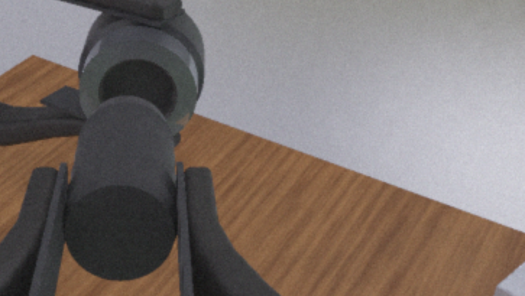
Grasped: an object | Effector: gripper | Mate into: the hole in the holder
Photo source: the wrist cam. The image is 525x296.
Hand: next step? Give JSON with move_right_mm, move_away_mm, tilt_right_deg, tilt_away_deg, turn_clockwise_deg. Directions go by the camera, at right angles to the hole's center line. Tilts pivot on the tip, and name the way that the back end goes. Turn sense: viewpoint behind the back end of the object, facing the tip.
{"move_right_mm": 0.9, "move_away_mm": 4.3, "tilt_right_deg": -2, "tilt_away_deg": 7, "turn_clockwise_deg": 0}
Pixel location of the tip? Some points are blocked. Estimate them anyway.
(127, 132)
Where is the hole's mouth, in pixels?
(137, 94)
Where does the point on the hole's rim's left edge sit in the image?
(101, 88)
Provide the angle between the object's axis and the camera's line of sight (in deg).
24°
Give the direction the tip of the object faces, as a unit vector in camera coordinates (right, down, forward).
[0.00, -0.36, 0.93]
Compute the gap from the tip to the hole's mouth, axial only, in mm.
24 mm
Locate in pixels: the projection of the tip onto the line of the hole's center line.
(128, 151)
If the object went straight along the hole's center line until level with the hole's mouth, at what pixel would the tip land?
(136, 77)
